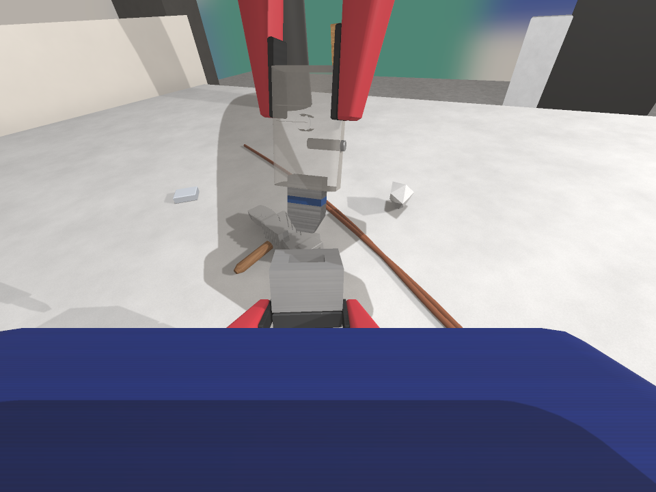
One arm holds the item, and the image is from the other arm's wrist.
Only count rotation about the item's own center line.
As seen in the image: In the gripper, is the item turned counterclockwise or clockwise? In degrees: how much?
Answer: counterclockwise, 19.0°

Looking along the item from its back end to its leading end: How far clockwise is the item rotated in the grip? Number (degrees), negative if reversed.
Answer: -19.0

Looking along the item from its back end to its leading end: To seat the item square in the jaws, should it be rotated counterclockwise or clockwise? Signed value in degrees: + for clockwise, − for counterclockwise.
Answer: 19.0

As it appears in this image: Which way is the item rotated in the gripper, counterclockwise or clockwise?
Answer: counterclockwise
